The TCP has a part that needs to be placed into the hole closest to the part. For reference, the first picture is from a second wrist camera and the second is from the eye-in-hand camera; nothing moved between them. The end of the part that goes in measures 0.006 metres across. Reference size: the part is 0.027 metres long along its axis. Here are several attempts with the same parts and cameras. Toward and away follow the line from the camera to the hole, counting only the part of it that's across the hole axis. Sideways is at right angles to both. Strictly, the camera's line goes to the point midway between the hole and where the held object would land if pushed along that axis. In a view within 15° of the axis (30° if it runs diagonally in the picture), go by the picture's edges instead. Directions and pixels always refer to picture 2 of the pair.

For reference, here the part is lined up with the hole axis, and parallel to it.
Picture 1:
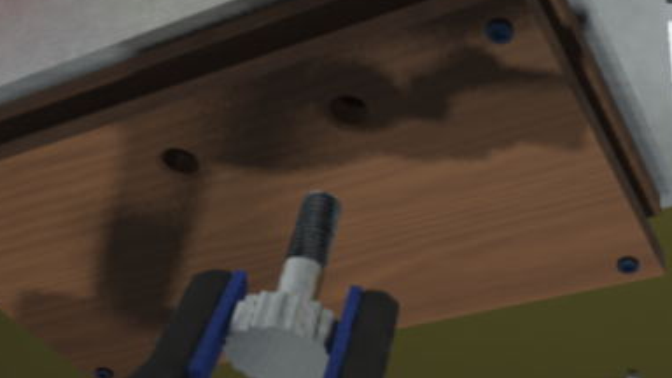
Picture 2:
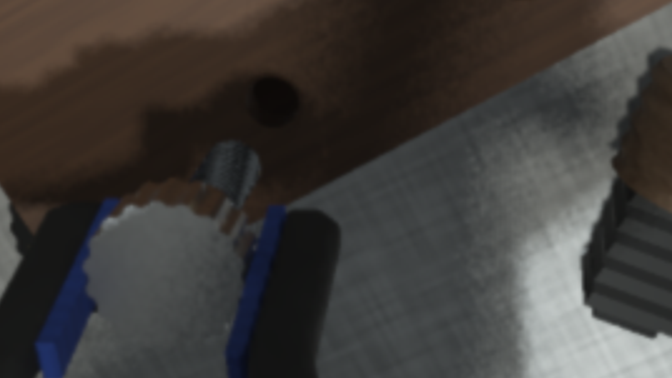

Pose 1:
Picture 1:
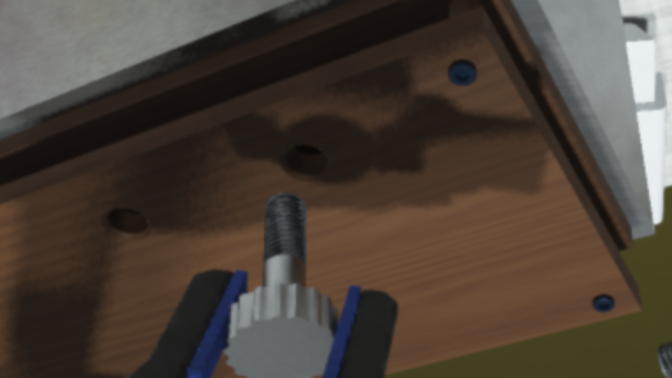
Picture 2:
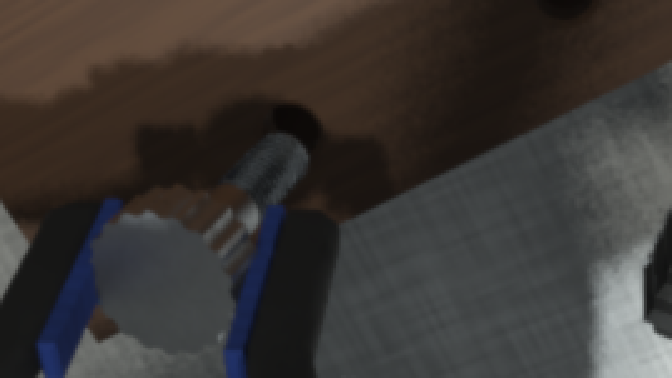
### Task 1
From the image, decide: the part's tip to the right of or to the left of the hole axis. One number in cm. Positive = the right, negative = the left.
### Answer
0.16
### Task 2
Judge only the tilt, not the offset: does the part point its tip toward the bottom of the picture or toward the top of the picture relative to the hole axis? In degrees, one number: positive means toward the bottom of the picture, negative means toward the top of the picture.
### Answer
-3
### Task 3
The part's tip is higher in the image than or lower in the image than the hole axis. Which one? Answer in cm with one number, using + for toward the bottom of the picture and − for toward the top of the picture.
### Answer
-0.08
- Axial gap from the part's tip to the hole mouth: 0.84 cm

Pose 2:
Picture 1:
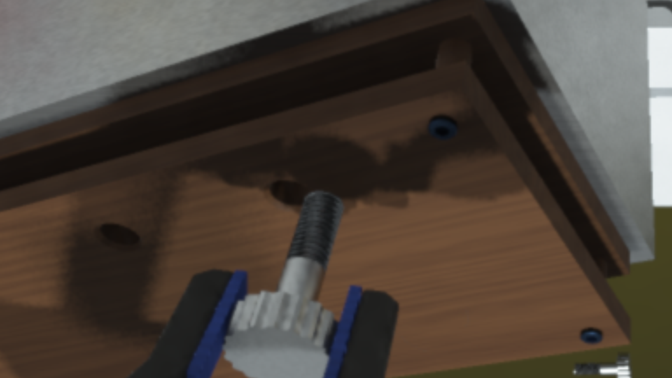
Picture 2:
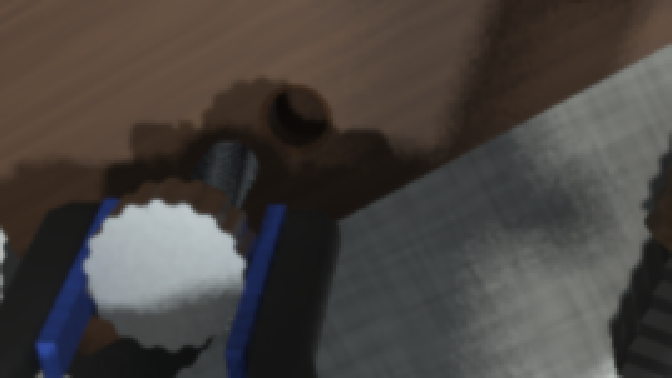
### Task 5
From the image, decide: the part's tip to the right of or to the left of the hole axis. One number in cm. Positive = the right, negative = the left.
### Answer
-0.64
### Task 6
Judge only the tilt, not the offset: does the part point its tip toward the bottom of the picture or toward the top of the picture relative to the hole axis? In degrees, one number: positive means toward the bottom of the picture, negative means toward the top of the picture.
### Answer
-4
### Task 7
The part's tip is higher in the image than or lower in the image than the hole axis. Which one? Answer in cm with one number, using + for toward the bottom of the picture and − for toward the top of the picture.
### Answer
0.41
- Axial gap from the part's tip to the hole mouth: 0.34 cm

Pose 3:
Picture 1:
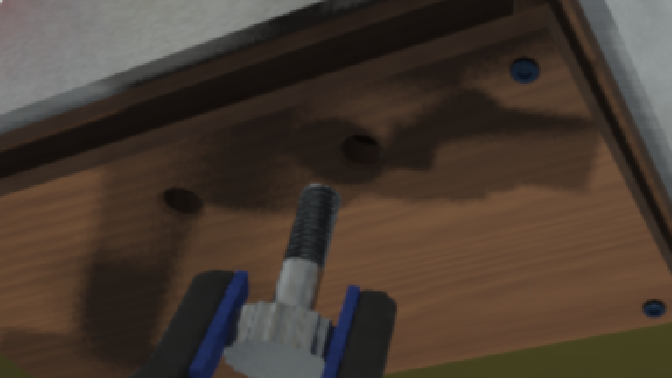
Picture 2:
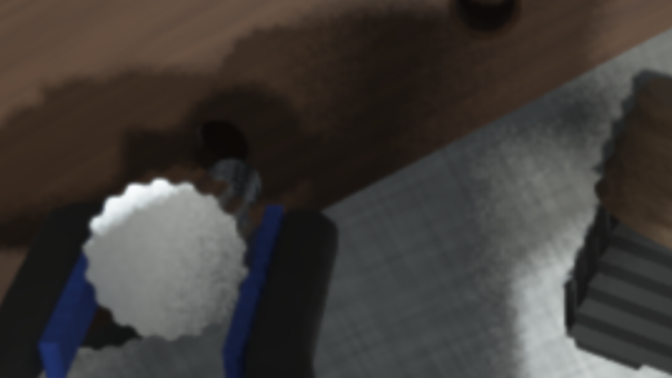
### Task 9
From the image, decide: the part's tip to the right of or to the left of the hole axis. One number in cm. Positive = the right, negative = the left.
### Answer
0.40
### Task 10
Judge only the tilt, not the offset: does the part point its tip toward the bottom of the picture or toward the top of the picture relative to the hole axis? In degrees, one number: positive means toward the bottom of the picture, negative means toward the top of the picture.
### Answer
8
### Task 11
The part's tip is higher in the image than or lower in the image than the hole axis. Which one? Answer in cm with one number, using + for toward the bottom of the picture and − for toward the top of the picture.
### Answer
0.02
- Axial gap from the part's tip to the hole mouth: 0.95 cm

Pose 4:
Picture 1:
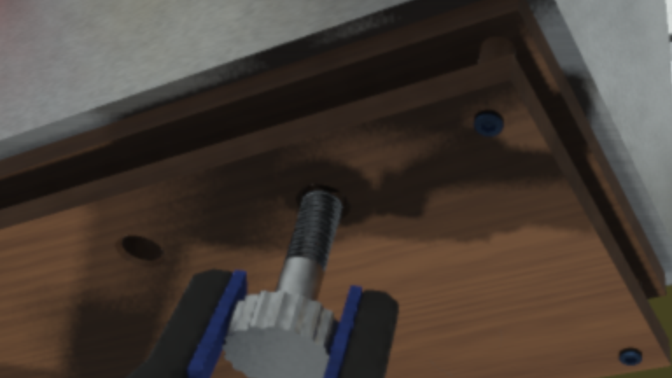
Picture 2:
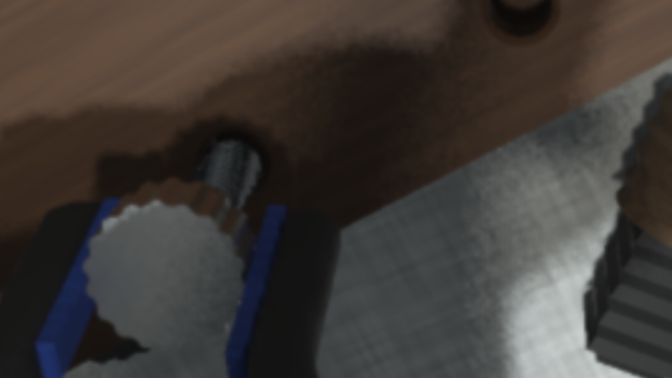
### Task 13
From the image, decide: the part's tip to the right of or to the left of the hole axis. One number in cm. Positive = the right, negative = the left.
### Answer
0.01
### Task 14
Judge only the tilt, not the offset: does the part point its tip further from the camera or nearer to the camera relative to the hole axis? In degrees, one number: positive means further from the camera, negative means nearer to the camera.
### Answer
0
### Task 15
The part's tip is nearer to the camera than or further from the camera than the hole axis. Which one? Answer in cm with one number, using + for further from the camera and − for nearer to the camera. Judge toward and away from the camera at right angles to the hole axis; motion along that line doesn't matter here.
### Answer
0.01
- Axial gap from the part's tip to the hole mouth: 0.01 cm

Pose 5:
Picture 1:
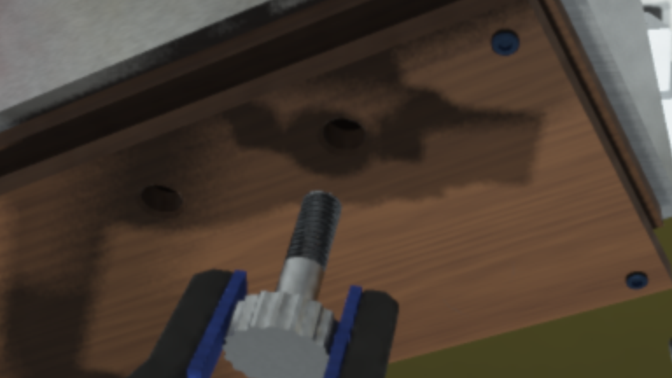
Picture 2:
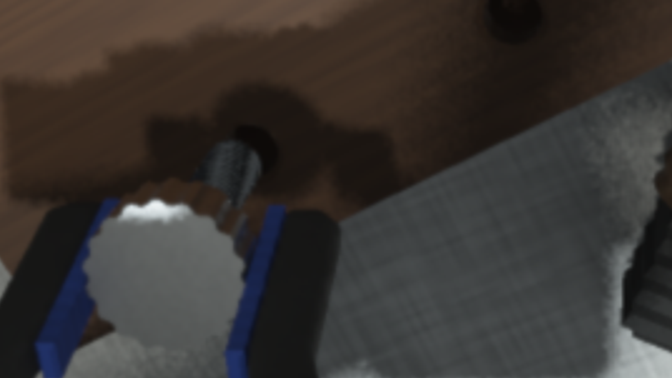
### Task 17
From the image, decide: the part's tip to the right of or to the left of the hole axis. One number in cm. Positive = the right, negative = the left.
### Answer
0.18
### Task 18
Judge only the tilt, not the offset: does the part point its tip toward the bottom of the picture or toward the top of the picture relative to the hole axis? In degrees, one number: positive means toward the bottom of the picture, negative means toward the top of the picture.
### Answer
2
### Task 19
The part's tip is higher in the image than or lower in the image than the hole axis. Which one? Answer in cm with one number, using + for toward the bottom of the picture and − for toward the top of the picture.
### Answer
-0.34
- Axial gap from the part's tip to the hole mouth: 1.09 cm
